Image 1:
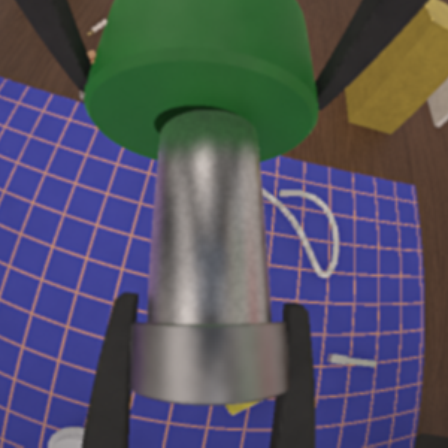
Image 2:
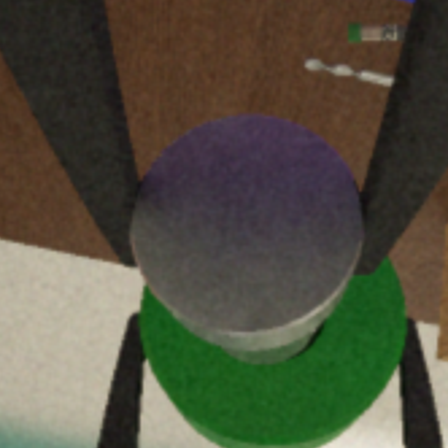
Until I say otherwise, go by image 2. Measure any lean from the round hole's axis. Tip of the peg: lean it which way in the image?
Left
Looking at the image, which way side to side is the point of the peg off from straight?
Right
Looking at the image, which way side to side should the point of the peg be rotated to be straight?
Left
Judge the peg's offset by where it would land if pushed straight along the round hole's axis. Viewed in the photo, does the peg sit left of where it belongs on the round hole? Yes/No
Yes
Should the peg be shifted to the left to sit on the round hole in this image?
No
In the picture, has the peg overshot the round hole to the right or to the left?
It has overshot to the left.
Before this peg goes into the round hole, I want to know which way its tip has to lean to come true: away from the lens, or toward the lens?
Toward the lens
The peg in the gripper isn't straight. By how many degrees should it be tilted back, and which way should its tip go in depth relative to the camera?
8°, tip toward the camera
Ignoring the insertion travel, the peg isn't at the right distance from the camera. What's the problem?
It's too close to the camera.
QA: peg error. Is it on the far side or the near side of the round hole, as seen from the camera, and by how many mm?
Near side, 1.2 mm
